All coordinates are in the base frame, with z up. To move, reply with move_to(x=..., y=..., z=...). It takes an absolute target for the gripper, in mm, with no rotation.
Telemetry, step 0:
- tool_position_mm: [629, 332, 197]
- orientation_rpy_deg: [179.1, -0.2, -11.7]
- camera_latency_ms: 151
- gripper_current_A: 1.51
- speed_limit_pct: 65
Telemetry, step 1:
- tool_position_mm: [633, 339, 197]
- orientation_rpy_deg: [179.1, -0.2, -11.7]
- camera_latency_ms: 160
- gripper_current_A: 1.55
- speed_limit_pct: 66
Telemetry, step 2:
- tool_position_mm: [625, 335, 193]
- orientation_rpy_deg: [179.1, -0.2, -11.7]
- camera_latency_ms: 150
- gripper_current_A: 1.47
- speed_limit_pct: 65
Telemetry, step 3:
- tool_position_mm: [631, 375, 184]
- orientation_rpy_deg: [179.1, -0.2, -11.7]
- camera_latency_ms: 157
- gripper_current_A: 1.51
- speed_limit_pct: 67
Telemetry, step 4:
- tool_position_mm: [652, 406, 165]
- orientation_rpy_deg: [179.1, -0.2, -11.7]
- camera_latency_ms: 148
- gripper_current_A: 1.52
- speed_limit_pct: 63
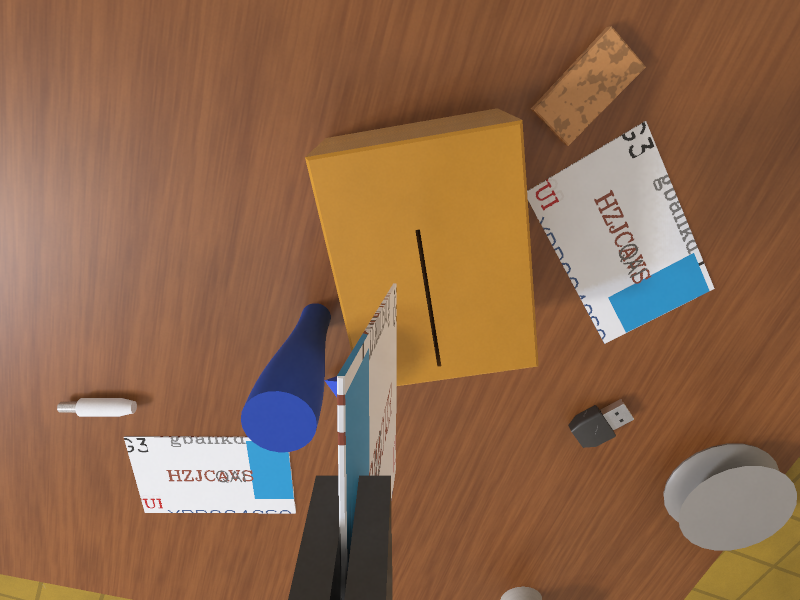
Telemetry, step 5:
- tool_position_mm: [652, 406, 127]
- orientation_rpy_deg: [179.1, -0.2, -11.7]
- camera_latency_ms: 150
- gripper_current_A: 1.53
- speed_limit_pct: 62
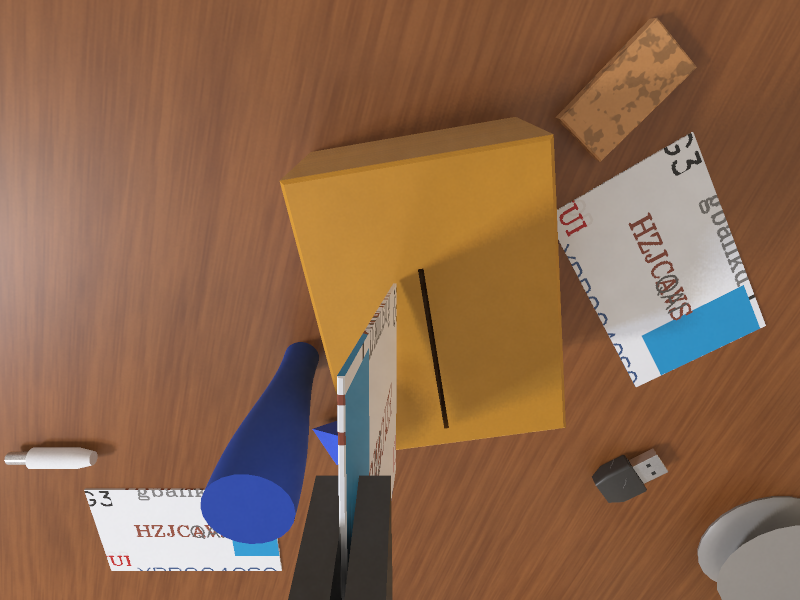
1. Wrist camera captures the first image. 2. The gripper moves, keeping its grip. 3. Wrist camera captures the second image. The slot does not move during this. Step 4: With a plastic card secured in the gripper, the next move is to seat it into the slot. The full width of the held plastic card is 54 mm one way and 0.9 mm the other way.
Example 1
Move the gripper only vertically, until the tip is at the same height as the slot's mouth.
move_to(x=652, y=406, z=119)
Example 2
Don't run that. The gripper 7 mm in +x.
move_to(x=659, y=406, z=127)
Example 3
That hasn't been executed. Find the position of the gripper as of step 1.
[633, 339, 197]
